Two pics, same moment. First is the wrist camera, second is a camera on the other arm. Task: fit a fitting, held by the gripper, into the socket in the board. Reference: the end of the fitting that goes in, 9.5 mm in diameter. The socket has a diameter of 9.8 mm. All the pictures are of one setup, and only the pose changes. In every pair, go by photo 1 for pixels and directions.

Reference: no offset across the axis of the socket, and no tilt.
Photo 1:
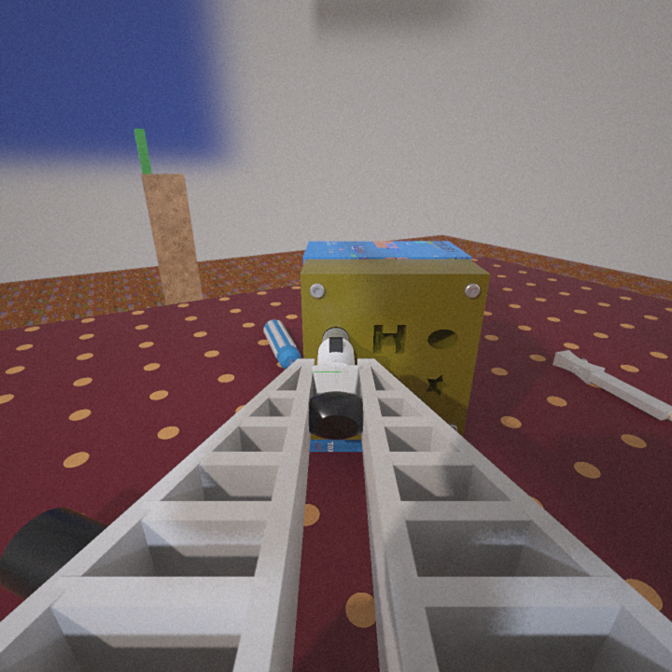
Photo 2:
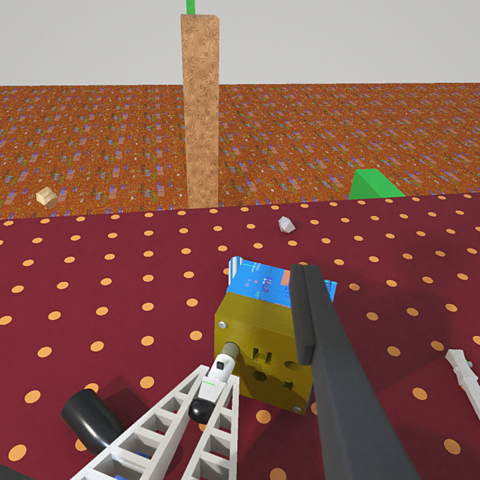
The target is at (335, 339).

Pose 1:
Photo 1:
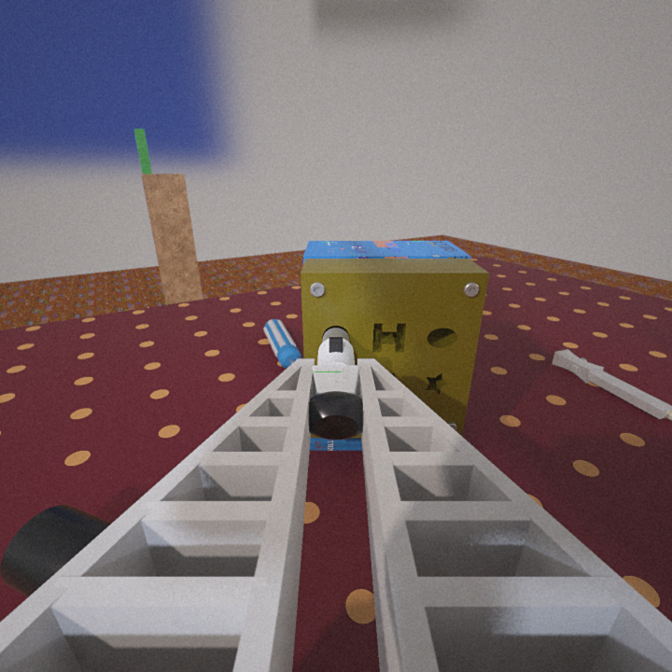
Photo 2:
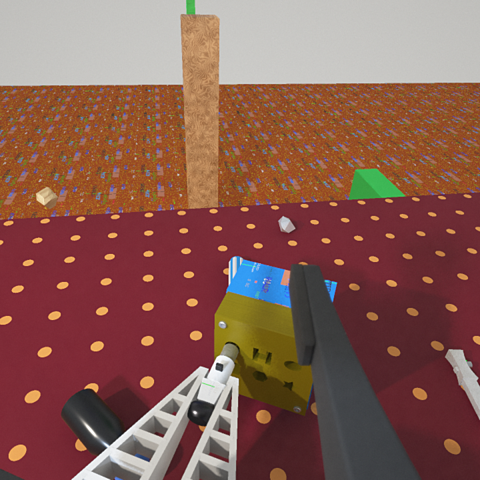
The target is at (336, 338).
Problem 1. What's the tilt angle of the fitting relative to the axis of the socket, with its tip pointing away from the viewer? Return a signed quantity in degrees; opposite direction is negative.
0

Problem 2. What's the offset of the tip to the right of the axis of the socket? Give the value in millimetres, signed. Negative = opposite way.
0.0
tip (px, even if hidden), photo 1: (336, 339)
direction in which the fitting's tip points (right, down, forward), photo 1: [0.00, -0.41, 0.91]
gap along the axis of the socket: 1.2 mm

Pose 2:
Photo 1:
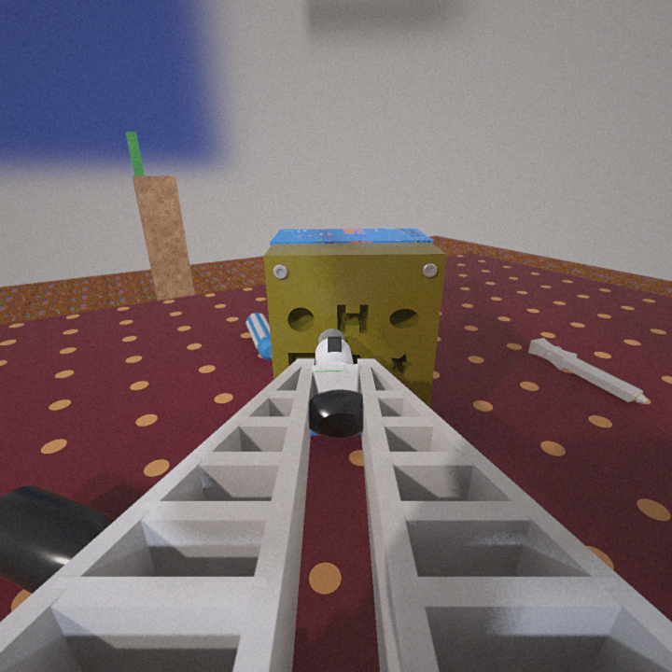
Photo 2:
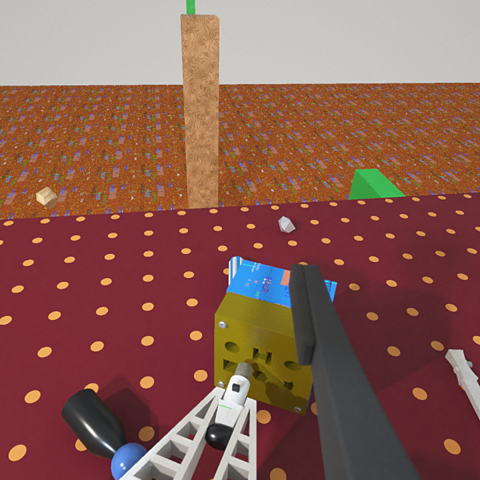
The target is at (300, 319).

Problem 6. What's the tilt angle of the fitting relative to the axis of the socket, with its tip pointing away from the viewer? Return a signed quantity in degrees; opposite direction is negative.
1

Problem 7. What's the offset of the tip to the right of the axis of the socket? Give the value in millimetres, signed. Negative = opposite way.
11.8
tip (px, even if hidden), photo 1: (331, 340)
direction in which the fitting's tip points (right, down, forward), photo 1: [-0.05, -0.39, 0.92]
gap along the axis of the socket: 7.3 mm
